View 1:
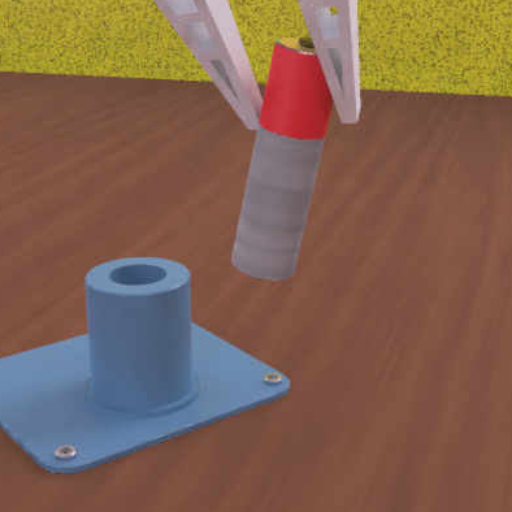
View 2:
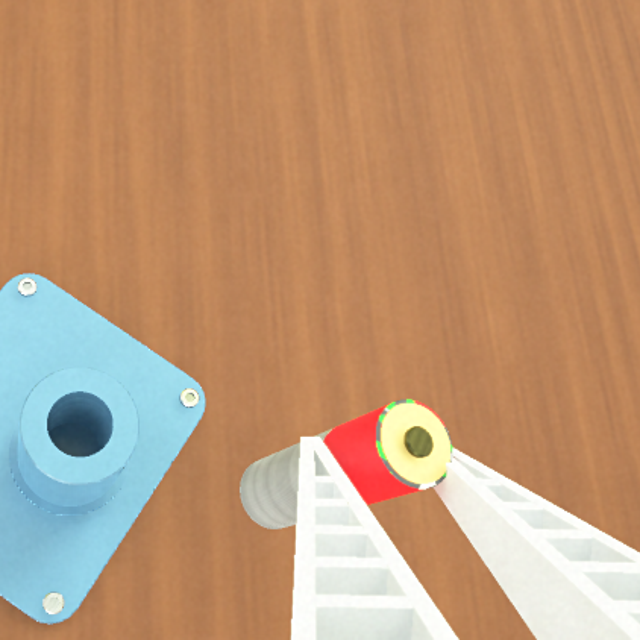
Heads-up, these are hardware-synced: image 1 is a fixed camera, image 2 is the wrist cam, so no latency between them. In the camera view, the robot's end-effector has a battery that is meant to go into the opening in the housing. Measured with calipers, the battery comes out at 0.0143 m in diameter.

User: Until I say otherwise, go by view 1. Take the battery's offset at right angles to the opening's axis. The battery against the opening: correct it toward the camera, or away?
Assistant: away
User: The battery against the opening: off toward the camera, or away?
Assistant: toward the camera
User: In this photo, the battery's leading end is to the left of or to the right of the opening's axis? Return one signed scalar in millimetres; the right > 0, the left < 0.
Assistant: 29.5
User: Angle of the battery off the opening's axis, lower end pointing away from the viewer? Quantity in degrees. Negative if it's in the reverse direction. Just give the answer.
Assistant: 4
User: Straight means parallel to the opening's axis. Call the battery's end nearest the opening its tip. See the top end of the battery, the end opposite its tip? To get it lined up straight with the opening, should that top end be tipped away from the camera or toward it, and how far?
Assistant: Away from the camera, 4 degrees.
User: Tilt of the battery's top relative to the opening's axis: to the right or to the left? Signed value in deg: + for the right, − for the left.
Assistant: 11
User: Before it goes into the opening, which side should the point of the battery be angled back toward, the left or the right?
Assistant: It should be angled back toward the right.
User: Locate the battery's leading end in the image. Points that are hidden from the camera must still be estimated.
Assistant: (262, 266)
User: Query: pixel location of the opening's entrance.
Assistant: (137, 274)
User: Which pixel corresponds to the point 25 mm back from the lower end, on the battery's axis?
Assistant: (285, 161)
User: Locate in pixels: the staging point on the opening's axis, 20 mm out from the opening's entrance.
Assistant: (134, 199)
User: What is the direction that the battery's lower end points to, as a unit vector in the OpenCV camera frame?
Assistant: [-0.18, 0.92, 0.36]
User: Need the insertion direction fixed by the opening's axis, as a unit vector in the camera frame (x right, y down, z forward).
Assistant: [0.01, 0.95, 0.30]
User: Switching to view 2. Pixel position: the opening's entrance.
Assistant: (80, 423)
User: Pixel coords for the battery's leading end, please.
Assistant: (270, 493)
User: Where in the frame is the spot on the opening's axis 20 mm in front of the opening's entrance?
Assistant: (88, 400)
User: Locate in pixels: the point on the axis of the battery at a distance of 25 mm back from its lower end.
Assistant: (333, 471)
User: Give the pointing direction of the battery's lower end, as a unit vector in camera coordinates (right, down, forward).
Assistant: [-0.33, 0.37, 0.87]
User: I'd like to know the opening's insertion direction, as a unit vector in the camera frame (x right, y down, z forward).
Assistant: [-0.13, 0.38, 0.91]
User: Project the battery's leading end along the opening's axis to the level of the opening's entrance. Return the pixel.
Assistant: (254, 503)
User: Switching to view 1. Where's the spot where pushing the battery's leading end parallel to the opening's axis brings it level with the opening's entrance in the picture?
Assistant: (262, 318)
